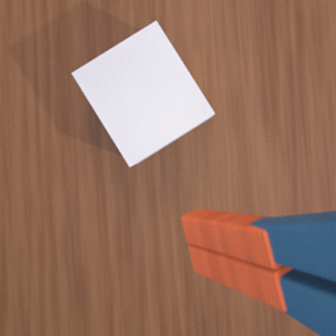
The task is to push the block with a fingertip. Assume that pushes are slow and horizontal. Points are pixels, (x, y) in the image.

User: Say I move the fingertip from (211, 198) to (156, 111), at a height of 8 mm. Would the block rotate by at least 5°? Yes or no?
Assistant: No
